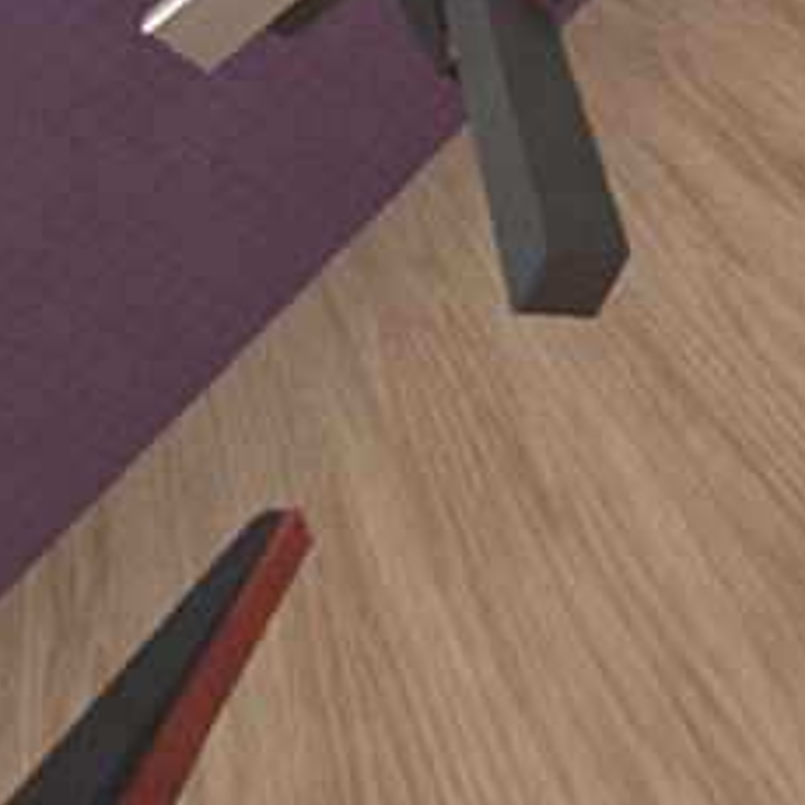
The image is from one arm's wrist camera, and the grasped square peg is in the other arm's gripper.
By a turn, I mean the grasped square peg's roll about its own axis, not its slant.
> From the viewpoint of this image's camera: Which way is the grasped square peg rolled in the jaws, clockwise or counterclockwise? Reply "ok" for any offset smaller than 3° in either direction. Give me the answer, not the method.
counterclockwise

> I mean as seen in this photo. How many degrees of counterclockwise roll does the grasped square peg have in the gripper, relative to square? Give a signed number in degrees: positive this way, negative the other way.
26
